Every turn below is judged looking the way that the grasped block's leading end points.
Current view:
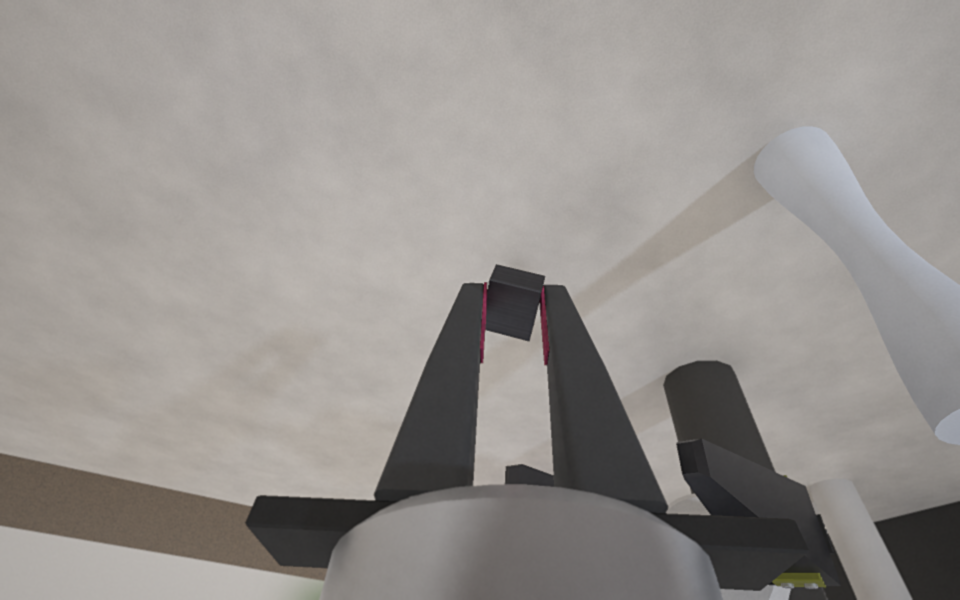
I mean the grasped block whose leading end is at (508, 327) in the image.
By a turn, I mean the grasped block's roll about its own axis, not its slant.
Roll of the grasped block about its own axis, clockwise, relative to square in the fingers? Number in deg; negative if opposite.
+13

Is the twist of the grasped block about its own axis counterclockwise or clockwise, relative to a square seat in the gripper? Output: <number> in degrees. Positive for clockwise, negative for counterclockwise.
+13
